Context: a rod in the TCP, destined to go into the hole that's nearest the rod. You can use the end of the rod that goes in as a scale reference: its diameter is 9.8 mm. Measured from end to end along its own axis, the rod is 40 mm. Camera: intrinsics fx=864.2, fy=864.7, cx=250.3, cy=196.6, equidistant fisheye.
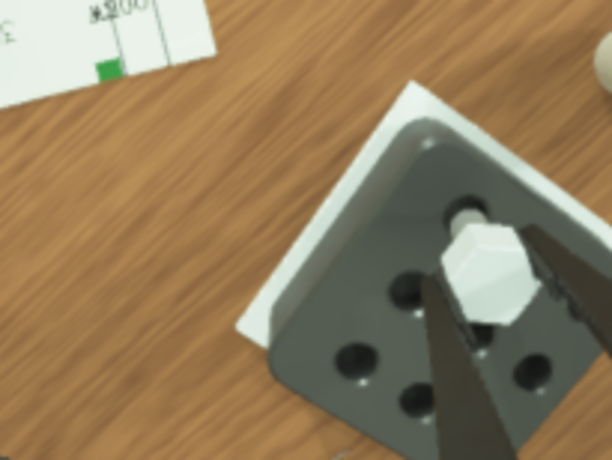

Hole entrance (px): (468, 219)
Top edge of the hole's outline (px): (469, 198)
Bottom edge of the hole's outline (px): (466, 240)
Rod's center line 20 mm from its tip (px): (481, 254)
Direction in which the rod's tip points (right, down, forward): [0.10, -0.28, 0.96]
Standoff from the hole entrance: 0.0058 m
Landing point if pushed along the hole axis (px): (464, 221)
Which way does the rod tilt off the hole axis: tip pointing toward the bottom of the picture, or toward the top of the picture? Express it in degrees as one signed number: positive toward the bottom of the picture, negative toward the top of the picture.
-1
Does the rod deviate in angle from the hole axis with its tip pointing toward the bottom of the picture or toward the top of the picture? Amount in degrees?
1 deg up
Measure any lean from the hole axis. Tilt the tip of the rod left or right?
Left
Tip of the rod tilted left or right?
Right
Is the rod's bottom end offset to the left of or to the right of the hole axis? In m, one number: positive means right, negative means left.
-0.0009
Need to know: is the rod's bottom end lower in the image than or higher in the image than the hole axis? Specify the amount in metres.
0.0003 m lower
